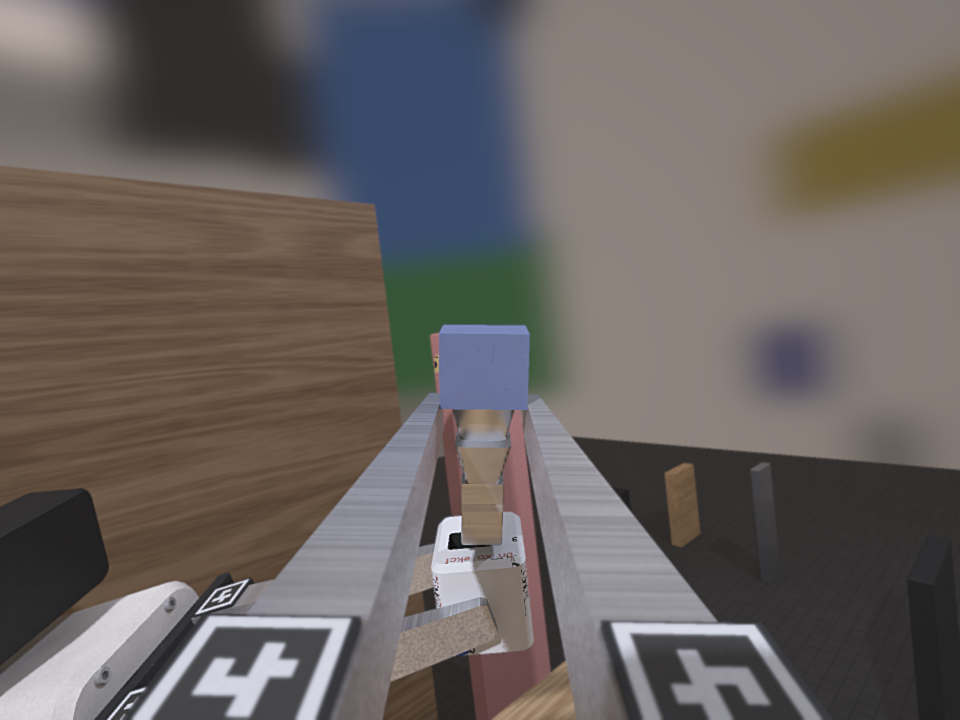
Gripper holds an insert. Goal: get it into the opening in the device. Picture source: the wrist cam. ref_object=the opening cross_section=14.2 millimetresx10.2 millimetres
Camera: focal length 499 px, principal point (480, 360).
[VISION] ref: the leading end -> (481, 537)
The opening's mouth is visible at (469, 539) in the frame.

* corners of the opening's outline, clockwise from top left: (449, 533), (491, 529), (491, 546), (447, 550)
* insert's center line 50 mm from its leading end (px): (483, 383)
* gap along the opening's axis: 3.6 mm
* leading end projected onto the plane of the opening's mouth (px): (483, 547)
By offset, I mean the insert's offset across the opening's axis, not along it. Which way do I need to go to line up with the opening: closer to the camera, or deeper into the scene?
Deeper into the scene.
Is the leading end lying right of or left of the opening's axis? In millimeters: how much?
right, 3.9 mm
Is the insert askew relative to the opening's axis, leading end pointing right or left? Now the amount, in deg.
left, 7°
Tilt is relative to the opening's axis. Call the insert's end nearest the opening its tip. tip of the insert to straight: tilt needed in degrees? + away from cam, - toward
-3°
